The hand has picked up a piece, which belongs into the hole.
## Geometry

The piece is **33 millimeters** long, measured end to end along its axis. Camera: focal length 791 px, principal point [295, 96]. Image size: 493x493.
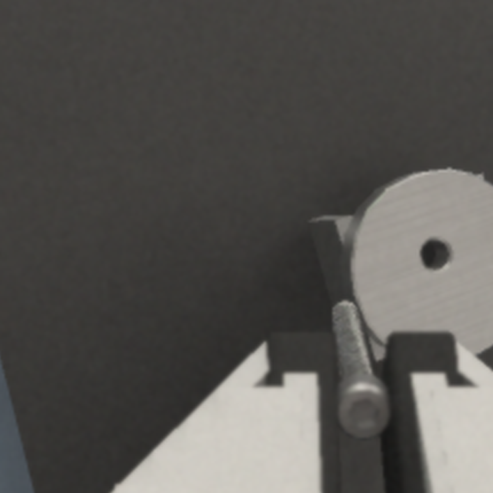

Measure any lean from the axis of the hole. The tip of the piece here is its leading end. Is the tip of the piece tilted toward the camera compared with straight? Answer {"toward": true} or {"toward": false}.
{"toward": false}

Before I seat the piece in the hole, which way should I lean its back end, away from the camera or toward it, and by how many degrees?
Away from the camera, by 14 degrees.

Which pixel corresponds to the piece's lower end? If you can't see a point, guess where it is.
[344, 313]

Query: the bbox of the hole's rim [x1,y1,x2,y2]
[422, 239, 450, 270]

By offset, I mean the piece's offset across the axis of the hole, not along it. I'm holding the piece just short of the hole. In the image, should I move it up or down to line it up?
up

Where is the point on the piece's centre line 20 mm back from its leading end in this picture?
[354, 366]

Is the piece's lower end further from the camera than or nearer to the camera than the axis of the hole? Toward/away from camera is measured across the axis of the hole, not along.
Nearer

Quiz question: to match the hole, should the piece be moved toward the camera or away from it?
Away from it

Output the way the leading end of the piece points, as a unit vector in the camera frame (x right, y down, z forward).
[0.00, -0.05, 1.00]

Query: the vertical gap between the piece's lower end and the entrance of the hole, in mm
1.9 mm

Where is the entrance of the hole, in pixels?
[436, 254]

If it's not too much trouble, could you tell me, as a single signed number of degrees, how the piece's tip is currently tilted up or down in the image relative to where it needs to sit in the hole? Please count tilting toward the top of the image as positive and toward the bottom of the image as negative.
+15°

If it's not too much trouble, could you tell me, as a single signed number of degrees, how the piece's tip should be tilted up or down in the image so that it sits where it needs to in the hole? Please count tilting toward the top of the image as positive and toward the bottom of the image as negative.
-15°
